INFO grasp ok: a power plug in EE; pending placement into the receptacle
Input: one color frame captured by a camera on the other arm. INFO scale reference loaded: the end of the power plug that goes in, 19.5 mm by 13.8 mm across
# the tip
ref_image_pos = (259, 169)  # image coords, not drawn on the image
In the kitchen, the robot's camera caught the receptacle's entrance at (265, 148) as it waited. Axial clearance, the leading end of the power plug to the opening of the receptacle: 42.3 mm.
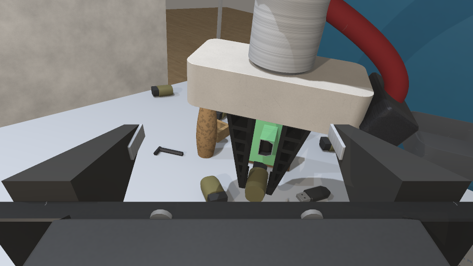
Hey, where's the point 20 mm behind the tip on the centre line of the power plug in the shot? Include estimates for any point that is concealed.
(256, 182)

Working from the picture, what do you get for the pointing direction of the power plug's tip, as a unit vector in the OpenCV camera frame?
[0.19, -0.50, 0.85]

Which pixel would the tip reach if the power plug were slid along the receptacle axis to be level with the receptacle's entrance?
(265, 147)

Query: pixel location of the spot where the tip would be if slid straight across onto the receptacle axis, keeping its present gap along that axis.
(259, 170)
